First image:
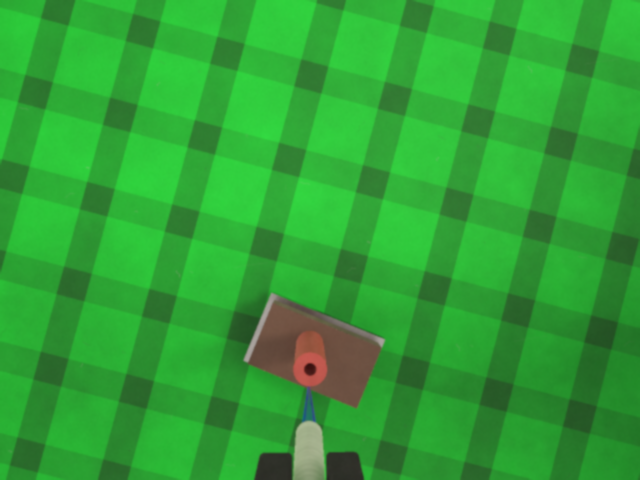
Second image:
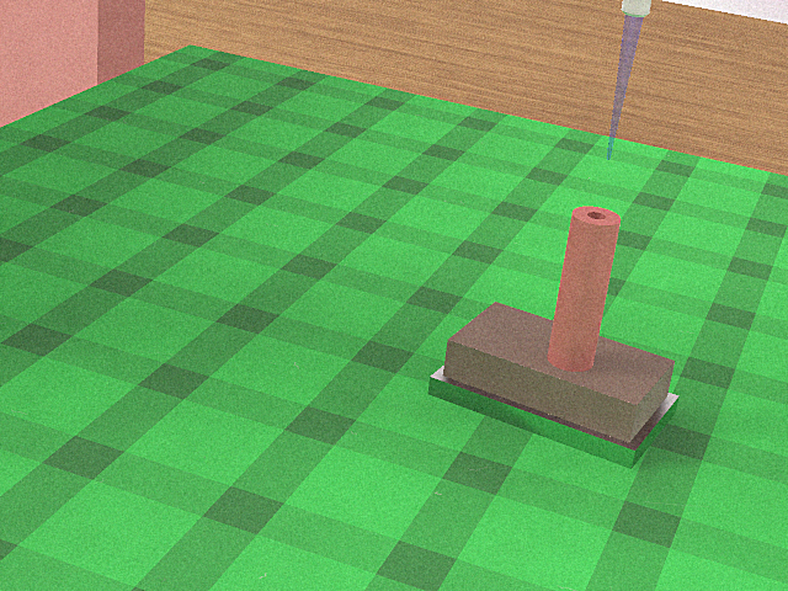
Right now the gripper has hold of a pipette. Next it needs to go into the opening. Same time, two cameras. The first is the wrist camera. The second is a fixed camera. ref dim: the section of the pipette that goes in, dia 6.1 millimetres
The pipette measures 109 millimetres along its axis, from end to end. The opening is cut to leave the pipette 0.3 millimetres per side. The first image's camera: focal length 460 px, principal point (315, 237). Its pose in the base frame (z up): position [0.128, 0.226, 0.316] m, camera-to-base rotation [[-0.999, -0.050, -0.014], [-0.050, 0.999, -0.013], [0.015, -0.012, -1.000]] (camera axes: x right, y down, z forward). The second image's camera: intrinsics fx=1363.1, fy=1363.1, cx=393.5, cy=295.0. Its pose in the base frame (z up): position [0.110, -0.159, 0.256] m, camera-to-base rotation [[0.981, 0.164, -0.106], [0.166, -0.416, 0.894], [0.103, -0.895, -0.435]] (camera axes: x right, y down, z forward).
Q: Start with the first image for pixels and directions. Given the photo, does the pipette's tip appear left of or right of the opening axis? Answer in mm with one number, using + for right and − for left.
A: -0.7
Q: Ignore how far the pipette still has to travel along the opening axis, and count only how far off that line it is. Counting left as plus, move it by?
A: -0.7 mm
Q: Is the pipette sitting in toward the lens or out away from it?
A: out
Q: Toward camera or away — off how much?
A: 2.9 mm away from the camera.
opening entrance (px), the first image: (310, 369)
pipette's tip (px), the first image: (308, 387)
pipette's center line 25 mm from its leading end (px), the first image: (308, 406)
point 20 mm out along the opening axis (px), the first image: (310, 381)
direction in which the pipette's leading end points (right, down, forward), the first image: [-0.02, 0.01, 1.00]
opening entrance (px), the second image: (596, 215)
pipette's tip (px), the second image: (608, 159)
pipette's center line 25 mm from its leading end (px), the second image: (620, 89)
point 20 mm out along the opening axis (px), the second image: (606, 162)
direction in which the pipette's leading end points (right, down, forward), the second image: [-0.10, 0.89, 0.44]
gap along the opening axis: 20.1 mm
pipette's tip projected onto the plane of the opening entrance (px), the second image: (598, 212)
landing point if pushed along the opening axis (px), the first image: (308, 375)
